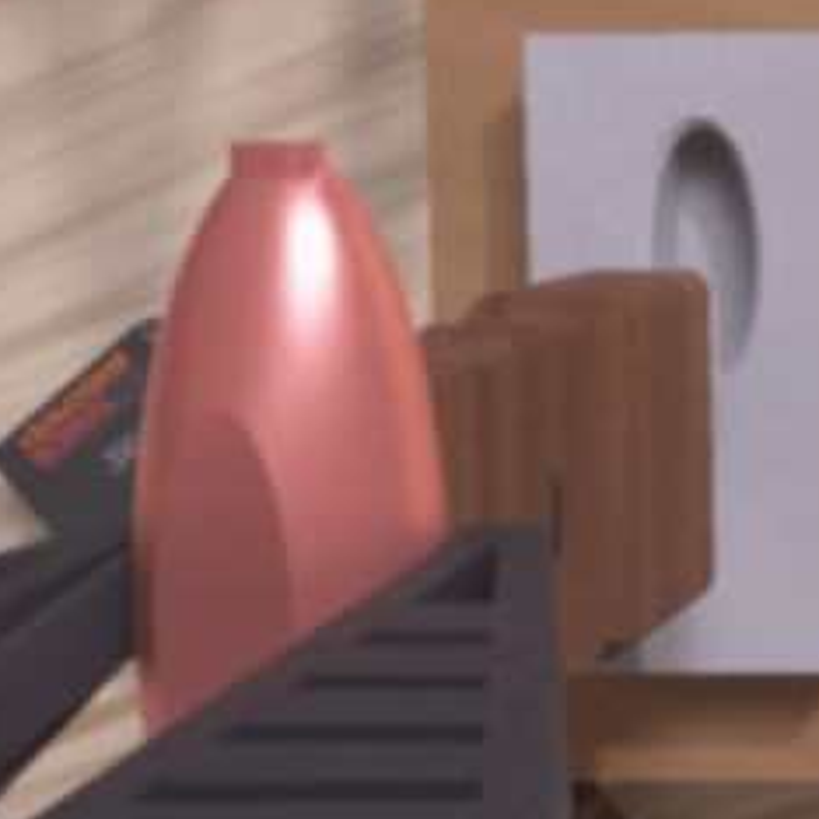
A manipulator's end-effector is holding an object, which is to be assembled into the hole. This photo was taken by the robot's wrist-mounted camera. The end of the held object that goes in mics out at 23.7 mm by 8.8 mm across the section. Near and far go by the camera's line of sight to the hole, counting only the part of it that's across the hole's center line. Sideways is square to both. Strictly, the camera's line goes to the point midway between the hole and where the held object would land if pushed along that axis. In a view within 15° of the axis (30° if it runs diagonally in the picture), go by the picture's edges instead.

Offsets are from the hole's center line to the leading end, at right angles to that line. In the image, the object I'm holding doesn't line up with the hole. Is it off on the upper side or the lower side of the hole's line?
lower
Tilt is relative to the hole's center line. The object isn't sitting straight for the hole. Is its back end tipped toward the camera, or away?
Away
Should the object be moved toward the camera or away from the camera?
toward the camera
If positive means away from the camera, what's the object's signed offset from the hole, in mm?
+6 mm
